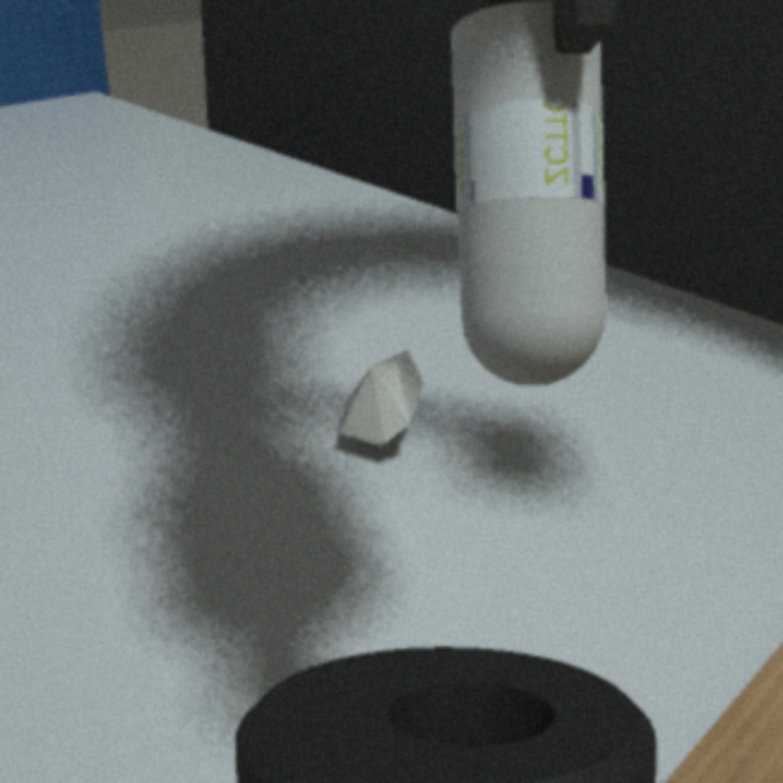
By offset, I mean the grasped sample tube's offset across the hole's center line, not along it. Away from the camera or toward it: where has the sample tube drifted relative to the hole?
Away from it
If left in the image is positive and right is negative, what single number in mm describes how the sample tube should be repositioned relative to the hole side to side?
+7.7 mm
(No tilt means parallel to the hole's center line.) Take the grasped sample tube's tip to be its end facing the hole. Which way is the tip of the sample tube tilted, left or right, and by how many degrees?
Right, 2 degrees
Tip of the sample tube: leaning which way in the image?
Right
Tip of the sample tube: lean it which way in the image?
Left
